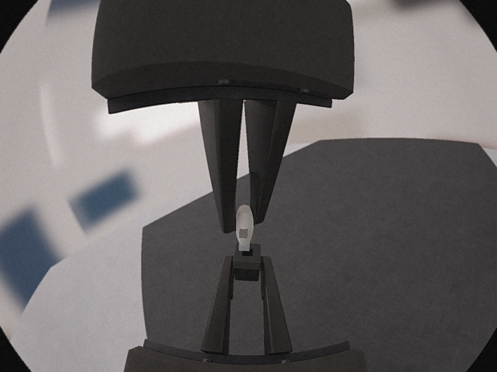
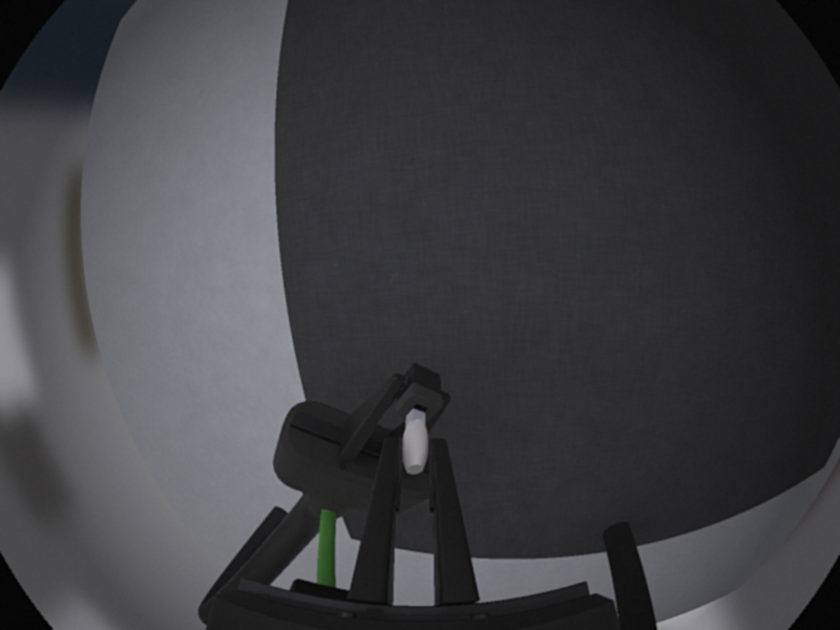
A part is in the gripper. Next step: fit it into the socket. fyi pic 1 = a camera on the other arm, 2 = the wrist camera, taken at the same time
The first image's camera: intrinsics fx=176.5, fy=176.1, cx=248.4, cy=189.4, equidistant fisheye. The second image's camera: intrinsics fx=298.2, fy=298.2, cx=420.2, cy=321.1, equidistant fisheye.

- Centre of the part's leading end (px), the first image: (244, 247)
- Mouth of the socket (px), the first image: (247, 252)
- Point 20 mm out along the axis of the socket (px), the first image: (248, 230)
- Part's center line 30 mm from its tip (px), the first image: (244, 211)
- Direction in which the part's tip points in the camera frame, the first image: [-0.02, 0.88, 0.47]
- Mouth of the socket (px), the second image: (419, 410)
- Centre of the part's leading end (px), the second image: (415, 414)
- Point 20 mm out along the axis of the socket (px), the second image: (419, 442)
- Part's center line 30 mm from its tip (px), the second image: (414, 466)
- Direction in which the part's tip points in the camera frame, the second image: [0.00, -0.52, 0.85]
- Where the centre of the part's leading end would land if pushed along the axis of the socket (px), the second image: (415, 408)
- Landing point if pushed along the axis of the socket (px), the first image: (244, 251)

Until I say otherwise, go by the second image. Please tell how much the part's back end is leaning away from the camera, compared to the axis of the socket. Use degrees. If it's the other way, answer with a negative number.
0.0

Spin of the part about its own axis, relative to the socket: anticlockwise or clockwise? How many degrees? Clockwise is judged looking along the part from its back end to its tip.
Unclear from this view: somewhere between 22.0 deg clockwise and 6.0 deg anticlockwise. I'd look again from closer, or from another side.

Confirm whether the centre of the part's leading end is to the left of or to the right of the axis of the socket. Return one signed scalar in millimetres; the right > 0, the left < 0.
-1.7

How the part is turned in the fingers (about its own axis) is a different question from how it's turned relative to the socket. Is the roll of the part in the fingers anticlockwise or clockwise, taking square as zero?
Clockwise

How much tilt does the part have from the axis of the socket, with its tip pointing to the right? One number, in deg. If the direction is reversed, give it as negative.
0.0
